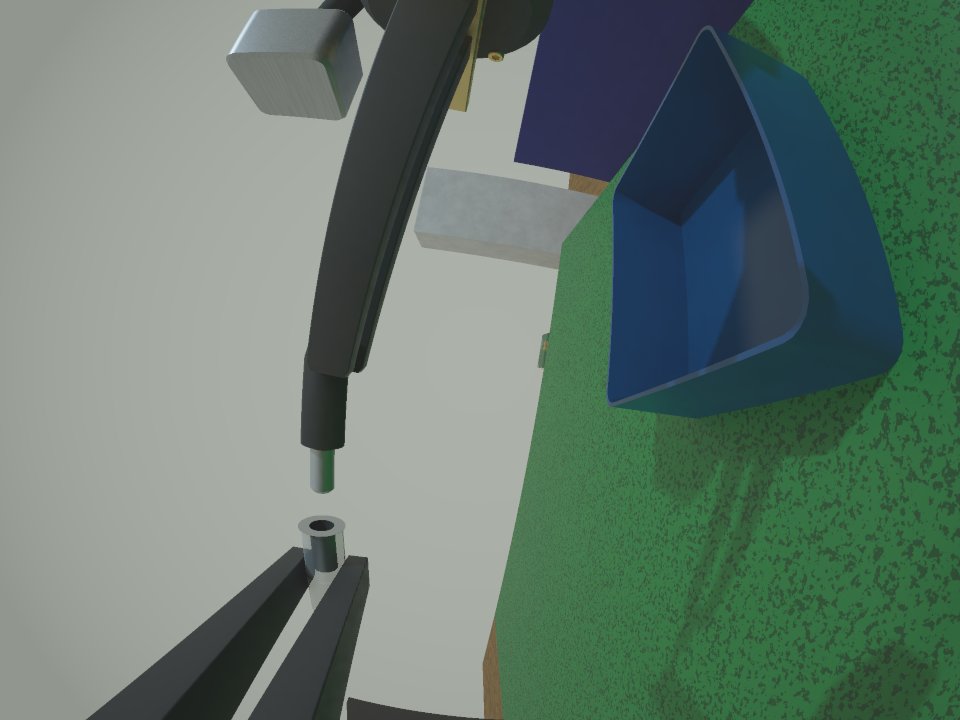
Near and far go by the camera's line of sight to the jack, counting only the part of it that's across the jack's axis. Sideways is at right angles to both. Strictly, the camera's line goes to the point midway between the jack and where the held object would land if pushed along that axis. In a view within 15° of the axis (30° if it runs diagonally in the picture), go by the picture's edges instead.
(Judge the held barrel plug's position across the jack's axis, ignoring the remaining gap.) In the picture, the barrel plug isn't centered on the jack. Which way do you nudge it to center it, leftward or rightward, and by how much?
Leftward, 0.7 mm

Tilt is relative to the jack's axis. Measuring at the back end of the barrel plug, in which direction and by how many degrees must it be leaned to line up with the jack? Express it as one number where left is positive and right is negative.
+3°

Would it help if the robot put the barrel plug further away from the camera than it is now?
No

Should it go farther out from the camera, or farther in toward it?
Farther in toward the camera, 1.8 mm.
